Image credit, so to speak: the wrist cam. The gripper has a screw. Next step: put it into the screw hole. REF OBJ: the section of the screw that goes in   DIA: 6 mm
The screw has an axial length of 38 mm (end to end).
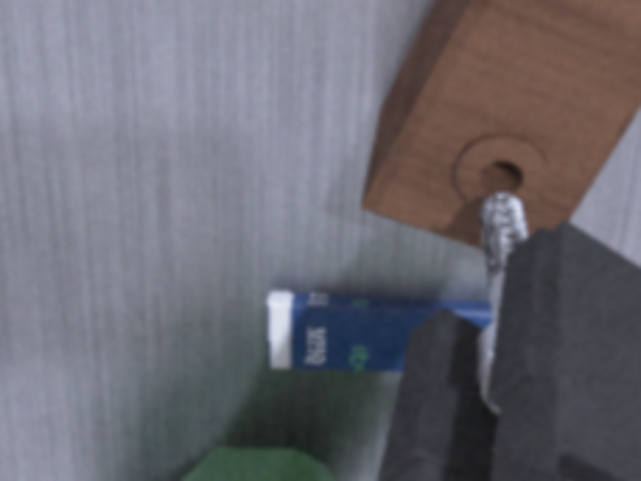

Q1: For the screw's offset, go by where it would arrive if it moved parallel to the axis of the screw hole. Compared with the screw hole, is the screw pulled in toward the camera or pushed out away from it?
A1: Pushed out
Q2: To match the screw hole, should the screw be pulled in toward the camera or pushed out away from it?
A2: Pulled in
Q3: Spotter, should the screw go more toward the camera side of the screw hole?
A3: Yes
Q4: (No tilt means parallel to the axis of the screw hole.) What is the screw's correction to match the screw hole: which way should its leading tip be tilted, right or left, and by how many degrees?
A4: Right, 6 degrees
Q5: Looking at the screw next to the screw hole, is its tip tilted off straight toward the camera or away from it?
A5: Its tip is tilted off away from the camera.
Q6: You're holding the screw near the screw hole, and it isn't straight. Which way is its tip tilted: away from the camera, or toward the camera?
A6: away
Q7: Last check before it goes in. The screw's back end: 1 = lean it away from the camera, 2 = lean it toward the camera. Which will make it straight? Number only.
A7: 1
